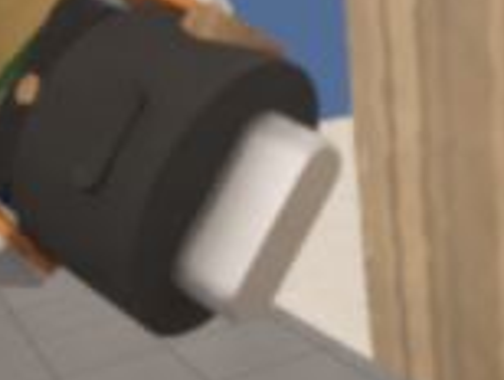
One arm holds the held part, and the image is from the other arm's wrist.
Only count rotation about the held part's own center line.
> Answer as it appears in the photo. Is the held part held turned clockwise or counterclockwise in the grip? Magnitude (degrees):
Counterclockwise, 14°

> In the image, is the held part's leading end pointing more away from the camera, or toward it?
Toward
